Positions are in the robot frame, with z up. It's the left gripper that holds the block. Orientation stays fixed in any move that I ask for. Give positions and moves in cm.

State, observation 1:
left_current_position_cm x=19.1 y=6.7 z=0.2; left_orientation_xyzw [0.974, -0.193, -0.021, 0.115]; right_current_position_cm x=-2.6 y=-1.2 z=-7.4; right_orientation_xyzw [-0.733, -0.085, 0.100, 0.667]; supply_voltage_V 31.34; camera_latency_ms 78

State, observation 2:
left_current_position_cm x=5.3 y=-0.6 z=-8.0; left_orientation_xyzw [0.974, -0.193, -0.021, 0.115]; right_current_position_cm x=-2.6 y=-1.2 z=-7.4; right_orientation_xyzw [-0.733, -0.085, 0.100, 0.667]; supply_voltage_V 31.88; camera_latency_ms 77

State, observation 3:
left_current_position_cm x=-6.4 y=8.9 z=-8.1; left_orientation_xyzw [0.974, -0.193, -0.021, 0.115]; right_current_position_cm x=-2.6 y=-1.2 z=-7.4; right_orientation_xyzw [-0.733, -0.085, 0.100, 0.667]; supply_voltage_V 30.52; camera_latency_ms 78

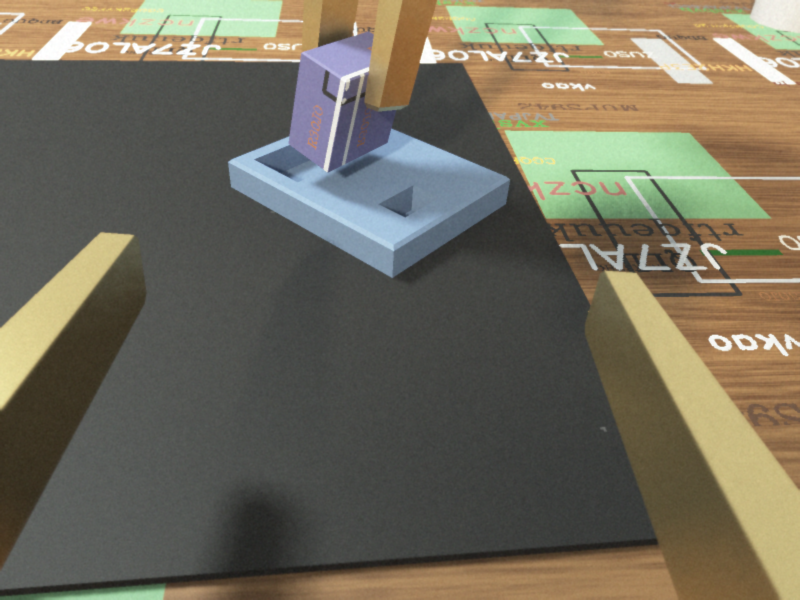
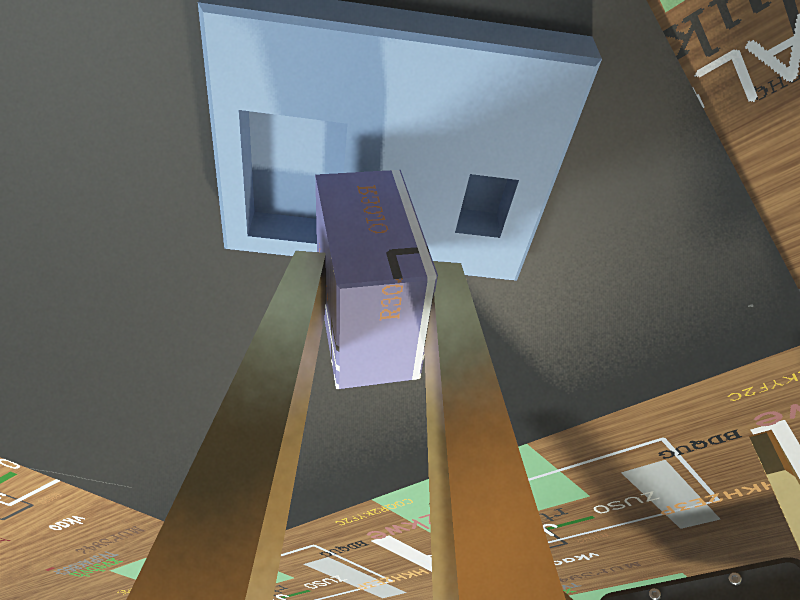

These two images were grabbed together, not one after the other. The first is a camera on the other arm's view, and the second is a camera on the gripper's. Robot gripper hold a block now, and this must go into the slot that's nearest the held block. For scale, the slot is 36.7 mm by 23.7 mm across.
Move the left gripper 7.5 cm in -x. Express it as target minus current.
x=-7.5 y=0.0 z=0.0
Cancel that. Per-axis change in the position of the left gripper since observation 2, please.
x=-11.7 y=9.5 z=-0.1
